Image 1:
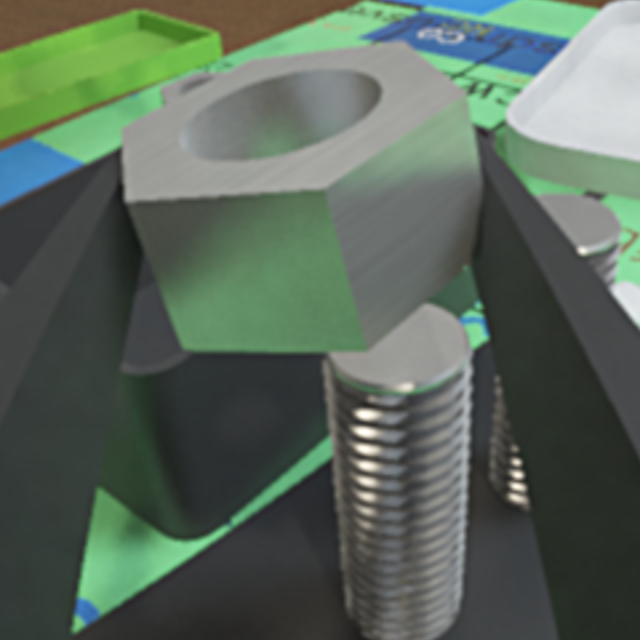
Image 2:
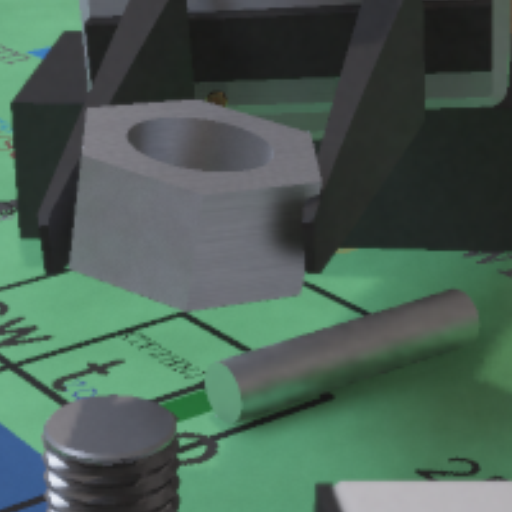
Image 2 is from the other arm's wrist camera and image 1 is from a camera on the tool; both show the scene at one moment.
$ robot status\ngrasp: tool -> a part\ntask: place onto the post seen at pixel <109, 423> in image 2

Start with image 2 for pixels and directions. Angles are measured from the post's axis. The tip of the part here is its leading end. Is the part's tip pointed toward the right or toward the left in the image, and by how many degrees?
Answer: Toward the left, 8.6°
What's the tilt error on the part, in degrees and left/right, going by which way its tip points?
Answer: 8.6° left
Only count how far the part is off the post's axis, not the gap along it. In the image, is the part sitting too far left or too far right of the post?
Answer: Right
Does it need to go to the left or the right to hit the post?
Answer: left
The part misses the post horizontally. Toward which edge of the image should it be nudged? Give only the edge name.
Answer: left
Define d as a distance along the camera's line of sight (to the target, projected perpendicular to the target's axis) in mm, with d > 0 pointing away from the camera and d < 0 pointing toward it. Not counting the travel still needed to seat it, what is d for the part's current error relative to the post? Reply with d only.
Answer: 11.6
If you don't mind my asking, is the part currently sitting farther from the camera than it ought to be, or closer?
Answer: farther
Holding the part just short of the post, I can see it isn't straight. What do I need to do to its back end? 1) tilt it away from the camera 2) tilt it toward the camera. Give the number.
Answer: 1
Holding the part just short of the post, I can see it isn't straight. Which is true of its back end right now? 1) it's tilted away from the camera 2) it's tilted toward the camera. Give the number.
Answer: 2
